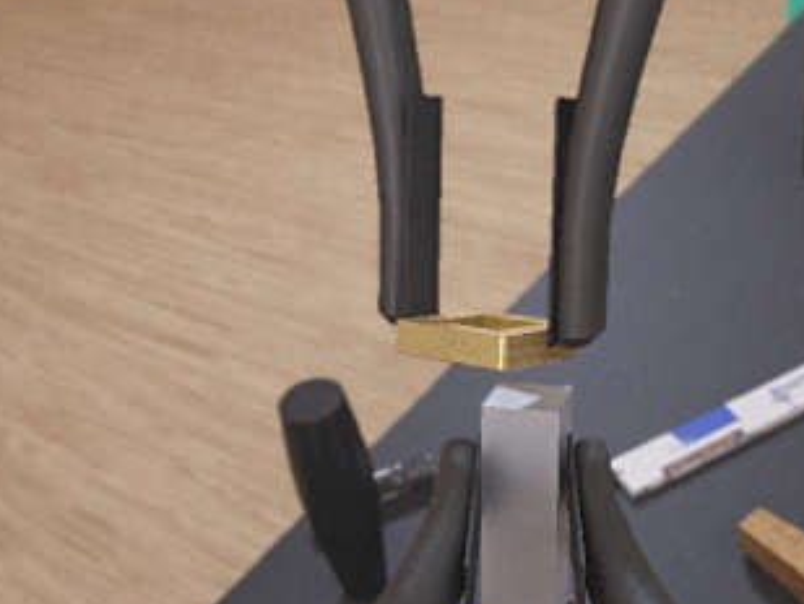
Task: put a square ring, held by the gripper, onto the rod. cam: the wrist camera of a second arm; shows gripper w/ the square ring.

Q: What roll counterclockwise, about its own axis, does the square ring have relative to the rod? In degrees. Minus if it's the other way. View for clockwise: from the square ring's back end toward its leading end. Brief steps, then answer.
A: Across its leading end, its midline runs from (436, 345) to (543, 363)
Matched to the rod, that would run from (424, 348) to (553, 360)
So it's rolled about 22° clockwise
Answer: -22

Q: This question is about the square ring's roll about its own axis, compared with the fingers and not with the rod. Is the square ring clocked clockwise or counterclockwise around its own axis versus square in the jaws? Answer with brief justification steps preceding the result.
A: Across its leading end, its midline runs from (436, 345) to (543, 363)
Square in the fingers, that would run from (428, 347) to (550, 361)
So it's rolled about 12° clockwise
Answer: clockwise

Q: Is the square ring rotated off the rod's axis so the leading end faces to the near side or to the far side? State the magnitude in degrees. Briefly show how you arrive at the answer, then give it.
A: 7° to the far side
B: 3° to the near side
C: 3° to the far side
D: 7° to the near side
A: If it were straight, the square ring would be seen about 73° from end-on
It's seen about 80° from end-on
Its back end leans 80 - 73 = 7° to the far side, so its leading end points to the near side
Answer: D

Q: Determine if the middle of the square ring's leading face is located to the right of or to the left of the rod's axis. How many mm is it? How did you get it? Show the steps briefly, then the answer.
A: Leading end at (487, 354), rod at (528, 396)
Gap along the axis ≈ 5.8 mm
Pushed straight on, it lands at (487, 389)
Its miss has a component of 41.2 px left
Scale that way ≈ 6.37 px/mm
Offset = 41.2 / 6.37 = 6.5 mm
Answer: 6.5 mm left

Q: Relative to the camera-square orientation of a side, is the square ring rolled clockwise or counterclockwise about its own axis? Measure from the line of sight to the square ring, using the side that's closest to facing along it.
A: clockwise

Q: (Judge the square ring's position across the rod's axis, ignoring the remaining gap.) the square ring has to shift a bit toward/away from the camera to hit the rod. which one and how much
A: toward, 3.0 mm

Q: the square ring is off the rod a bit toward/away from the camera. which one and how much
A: away, 3.0 mm

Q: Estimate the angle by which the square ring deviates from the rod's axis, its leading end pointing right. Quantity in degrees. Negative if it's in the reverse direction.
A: -2

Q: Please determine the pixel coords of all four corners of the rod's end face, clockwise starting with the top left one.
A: (500, 381), (572, 387), (559, 412), (482, 405)

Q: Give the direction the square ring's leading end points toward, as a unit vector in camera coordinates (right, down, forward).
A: [-0.05, 1.00, 0.03]

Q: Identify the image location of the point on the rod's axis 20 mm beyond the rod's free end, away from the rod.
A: (530, 270)
